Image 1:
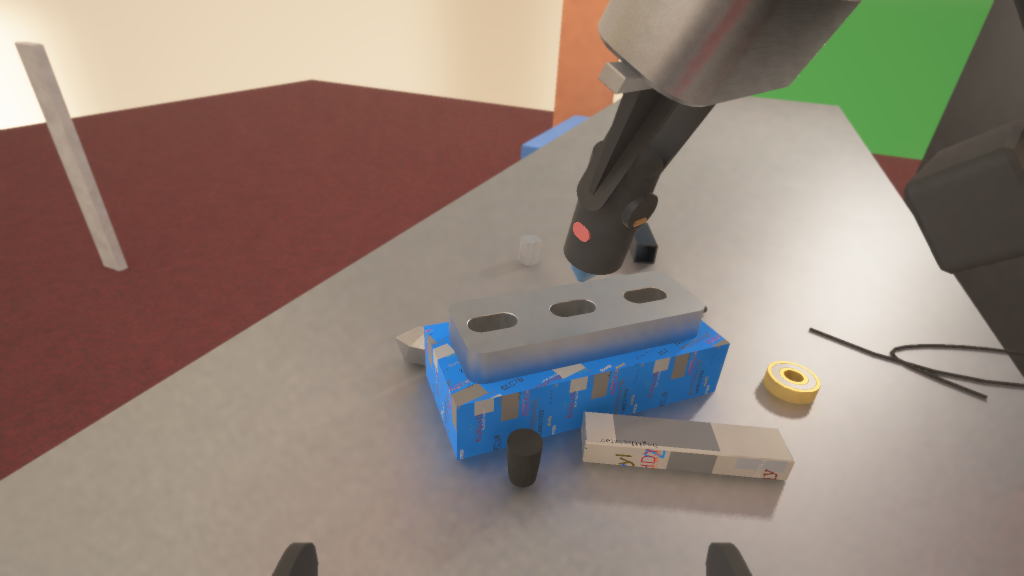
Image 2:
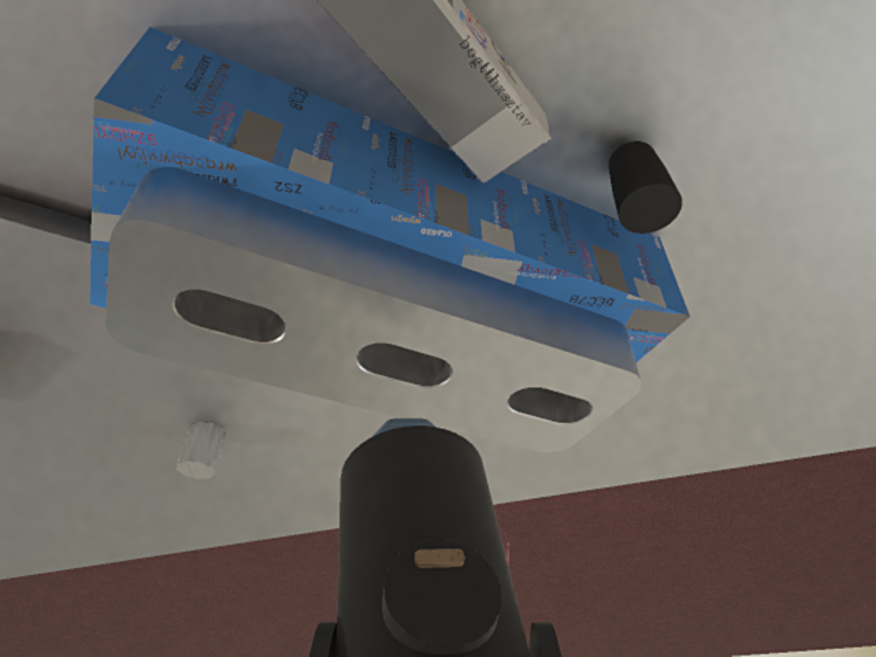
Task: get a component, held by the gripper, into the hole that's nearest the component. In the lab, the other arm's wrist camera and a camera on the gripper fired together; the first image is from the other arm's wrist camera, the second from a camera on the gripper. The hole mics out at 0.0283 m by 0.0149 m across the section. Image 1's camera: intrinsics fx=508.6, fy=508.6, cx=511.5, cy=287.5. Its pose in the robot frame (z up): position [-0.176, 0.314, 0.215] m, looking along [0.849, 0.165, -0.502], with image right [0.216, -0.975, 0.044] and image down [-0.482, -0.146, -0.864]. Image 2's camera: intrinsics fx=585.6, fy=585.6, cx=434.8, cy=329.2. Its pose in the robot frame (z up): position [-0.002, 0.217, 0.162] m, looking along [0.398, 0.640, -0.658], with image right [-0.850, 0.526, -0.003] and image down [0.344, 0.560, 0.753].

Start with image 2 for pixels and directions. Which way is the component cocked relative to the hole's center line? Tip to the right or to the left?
Left

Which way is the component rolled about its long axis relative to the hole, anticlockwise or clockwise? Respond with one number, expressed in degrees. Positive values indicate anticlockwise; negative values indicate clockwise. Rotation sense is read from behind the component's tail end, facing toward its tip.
18

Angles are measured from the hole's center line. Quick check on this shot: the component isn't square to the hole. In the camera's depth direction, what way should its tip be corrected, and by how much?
Toward the camera, 16°

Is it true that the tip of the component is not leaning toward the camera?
Yes

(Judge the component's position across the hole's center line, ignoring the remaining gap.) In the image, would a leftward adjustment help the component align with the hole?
Yes

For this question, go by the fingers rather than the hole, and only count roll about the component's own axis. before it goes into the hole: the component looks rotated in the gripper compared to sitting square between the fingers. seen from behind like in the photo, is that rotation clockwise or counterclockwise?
clockwise

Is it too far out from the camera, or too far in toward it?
Too far in toward the camera, 6.8 mm.
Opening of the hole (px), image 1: (573, 307)
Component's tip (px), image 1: (585, 276)
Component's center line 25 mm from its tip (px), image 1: (597, 241)
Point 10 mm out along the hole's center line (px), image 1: (575, 292)
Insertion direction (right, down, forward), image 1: [-0.04, 0.86, 0.50]
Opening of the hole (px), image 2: (405, 366)
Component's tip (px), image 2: (407, 427)
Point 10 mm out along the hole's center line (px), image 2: (403, 395)
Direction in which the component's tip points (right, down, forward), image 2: [-0.11, -0.55, 0.83]
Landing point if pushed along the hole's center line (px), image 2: (410, 351)
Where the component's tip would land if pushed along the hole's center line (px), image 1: (580, 313)

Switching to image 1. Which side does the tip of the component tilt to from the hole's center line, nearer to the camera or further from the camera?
Further

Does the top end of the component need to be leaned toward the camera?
No
